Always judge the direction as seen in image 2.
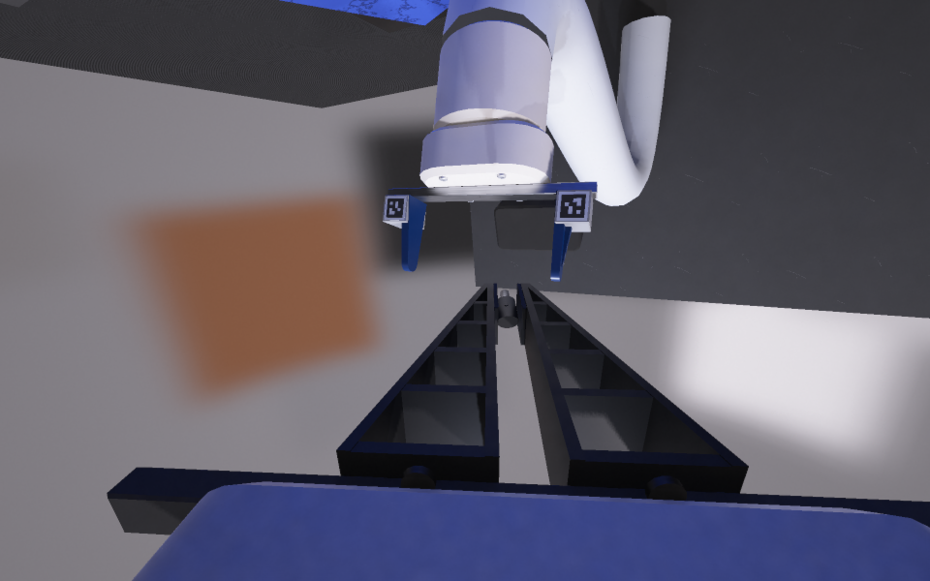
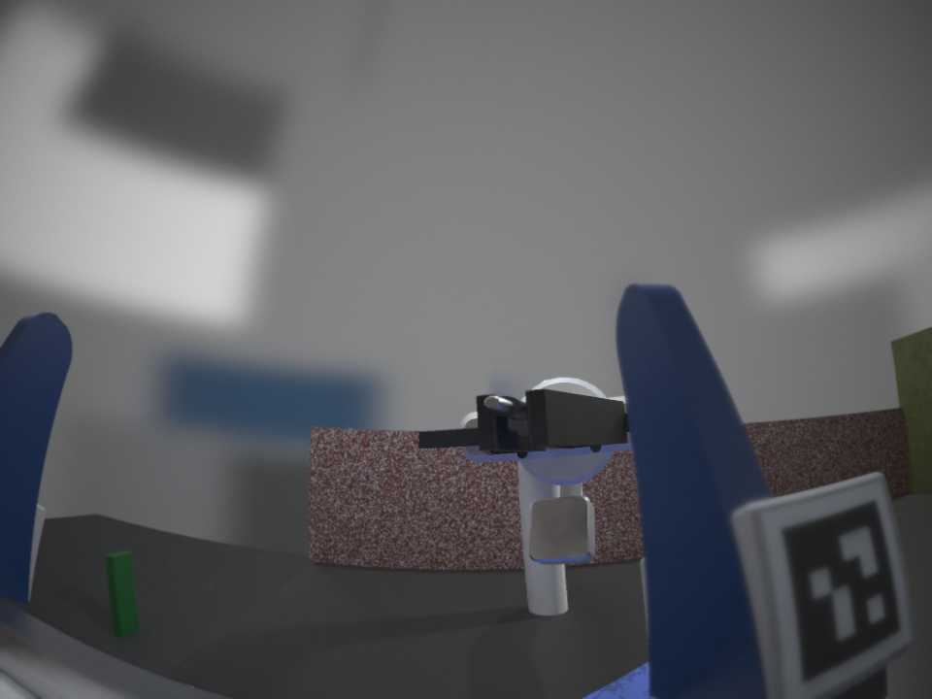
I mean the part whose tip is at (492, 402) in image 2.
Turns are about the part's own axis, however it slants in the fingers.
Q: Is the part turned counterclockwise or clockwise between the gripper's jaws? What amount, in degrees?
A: 6 degrees clockwise
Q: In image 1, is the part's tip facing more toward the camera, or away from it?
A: Away
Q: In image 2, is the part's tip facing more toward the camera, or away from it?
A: Toward
